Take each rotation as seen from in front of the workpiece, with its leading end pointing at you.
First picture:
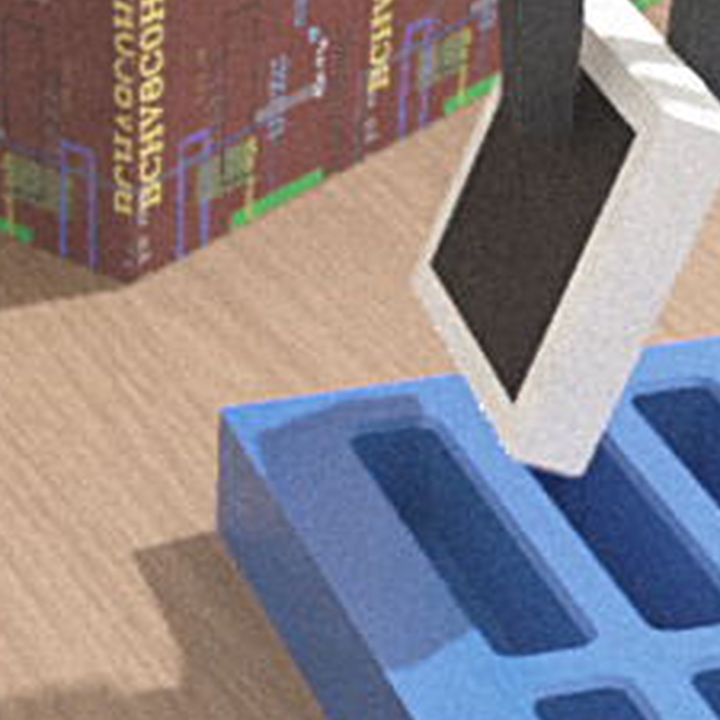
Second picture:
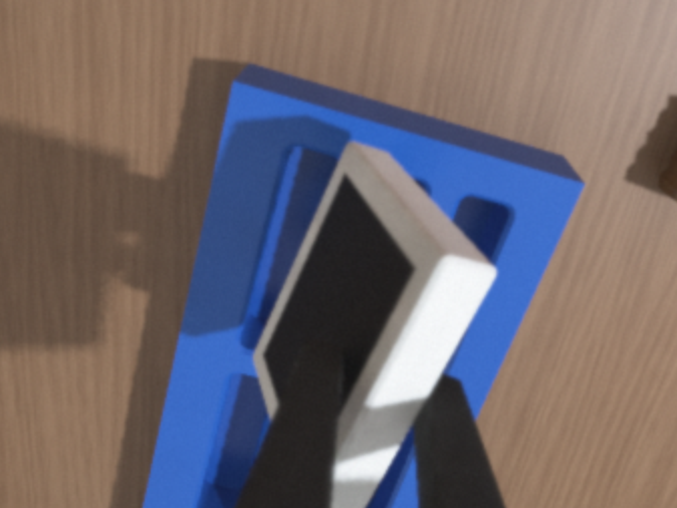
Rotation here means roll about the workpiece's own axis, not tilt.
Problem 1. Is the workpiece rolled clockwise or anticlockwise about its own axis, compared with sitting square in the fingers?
anticlockwise
